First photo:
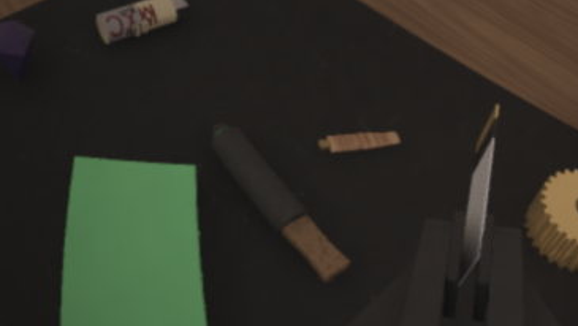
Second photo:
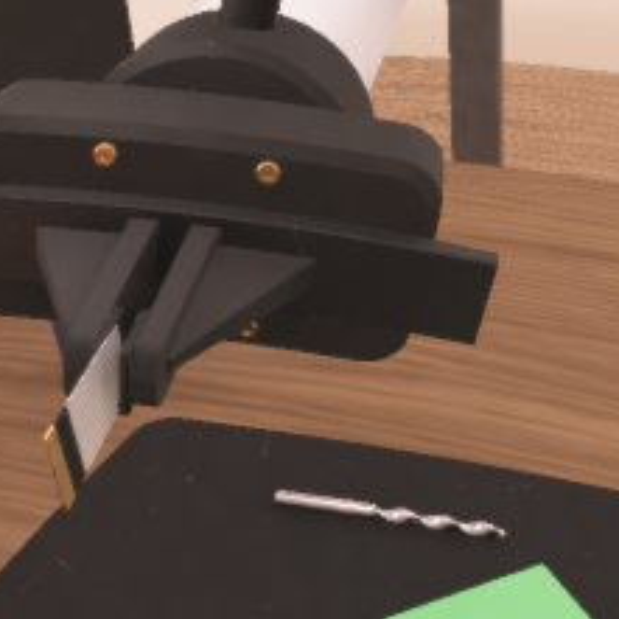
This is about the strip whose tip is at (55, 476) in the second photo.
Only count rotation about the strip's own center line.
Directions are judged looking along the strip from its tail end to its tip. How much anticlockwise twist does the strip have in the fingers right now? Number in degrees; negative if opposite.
-15
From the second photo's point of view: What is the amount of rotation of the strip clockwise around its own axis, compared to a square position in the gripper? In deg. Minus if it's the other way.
-15
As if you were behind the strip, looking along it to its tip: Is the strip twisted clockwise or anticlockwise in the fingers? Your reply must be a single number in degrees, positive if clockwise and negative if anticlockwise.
15
